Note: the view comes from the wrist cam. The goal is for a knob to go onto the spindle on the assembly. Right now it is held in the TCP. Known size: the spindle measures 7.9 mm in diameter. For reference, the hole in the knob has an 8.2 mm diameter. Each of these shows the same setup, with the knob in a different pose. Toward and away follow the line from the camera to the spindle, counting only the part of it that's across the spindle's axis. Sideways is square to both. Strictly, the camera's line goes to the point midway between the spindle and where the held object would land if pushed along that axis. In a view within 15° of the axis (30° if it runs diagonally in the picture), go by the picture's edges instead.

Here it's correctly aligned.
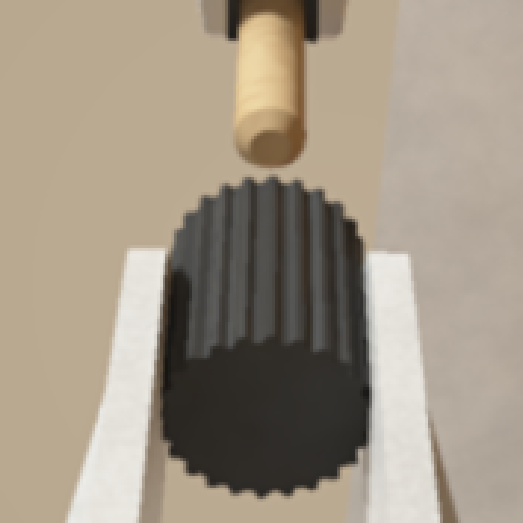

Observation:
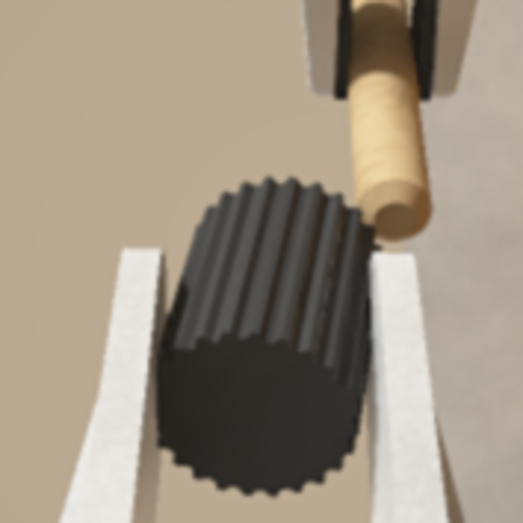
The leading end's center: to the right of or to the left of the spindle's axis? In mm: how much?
10.8 mm left
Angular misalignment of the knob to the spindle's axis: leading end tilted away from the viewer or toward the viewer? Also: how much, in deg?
1.0° away
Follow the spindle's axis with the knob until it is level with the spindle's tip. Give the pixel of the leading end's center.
(288, 220)
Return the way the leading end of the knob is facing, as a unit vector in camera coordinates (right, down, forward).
[0.11, -0.59, 0.80]

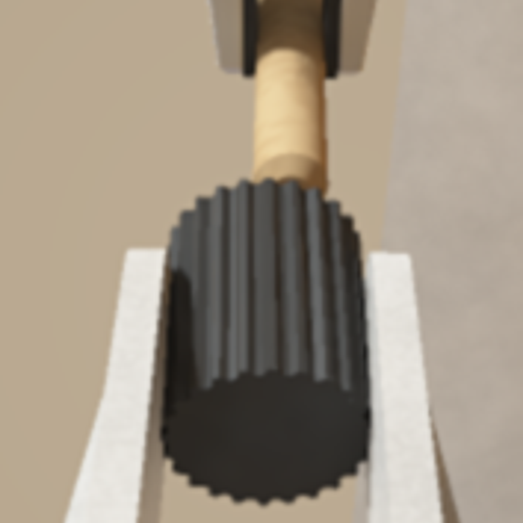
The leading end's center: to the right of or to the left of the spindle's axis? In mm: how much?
2.6 mm left
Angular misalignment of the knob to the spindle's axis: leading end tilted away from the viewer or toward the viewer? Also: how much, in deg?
8.1° toward
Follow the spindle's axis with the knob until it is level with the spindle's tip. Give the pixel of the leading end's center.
(266, 193)
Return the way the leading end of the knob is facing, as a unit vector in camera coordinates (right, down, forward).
[-0.04, -0.71, 0.70]

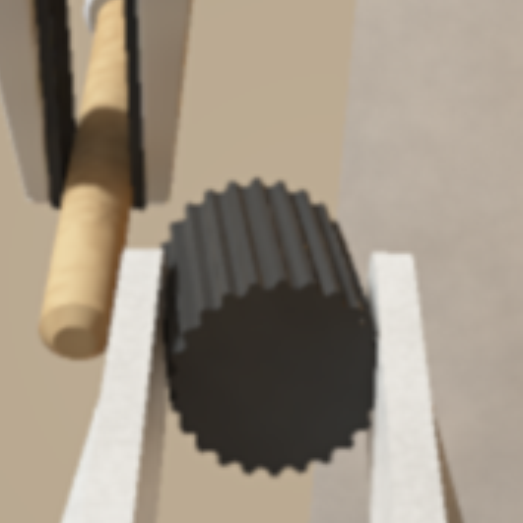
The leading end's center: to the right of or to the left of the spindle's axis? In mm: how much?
17.1 mm right
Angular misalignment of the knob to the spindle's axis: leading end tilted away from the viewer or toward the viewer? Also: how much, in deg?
14.4° away
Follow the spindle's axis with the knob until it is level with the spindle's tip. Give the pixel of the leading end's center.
(254, 252)
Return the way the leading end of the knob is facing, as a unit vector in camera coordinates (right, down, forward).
[-0.13, -0.41, 0.90]

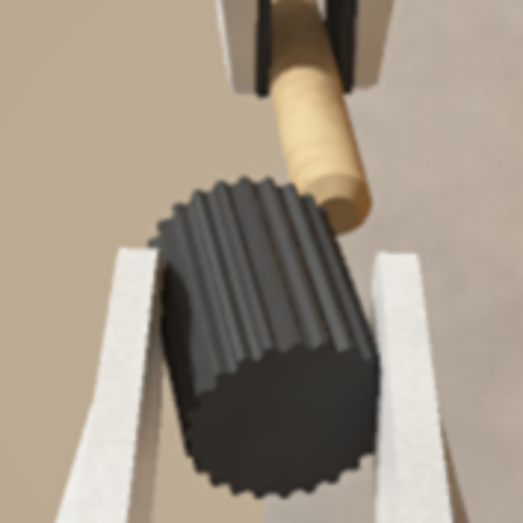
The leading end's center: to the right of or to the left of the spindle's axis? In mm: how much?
10.0 mm left
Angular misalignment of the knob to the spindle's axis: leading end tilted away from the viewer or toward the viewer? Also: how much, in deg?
3.6° toward
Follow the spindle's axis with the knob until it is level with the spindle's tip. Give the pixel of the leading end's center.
(236, 230)
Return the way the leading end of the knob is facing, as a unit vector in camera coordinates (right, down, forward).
[-0.22, -0.63, 0.74]

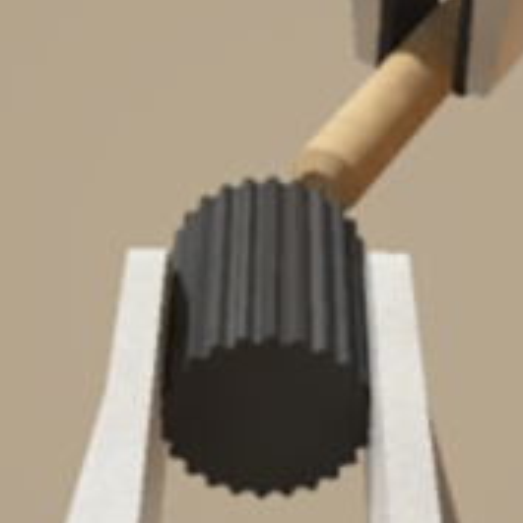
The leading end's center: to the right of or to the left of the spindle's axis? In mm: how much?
0.7 mm right
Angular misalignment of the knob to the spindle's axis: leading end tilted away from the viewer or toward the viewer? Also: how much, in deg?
16.4° away
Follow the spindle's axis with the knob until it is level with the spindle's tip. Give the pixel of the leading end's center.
(318, 200)
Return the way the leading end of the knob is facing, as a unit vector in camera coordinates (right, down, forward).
[-0.02, -0.61, 0.79]

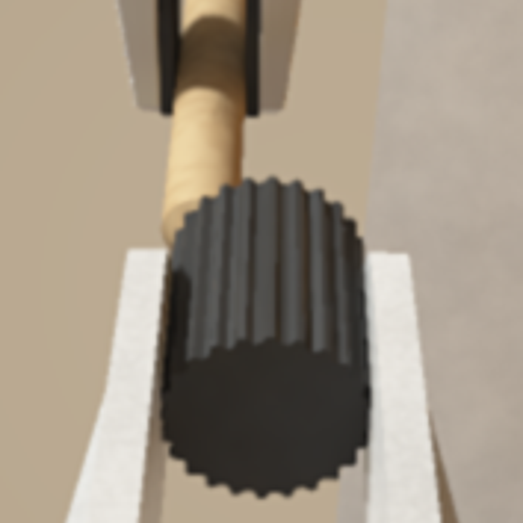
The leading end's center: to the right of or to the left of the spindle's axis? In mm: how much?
6.8 mm right
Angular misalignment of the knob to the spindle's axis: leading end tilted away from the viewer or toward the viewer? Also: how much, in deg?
0.2° toward
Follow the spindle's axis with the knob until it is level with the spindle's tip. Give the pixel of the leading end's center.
(268, 240)
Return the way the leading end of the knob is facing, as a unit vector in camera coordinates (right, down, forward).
[-0.02, -0.61, 0.79]

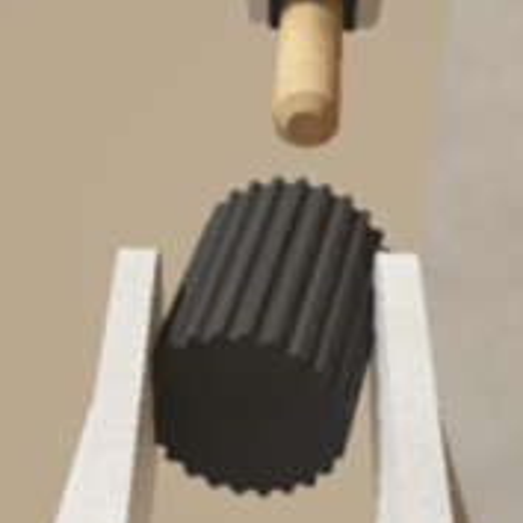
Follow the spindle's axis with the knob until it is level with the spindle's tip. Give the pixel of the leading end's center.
(306, 93)
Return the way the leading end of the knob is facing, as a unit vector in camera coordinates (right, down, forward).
[0.18, -0.59, 0.78]
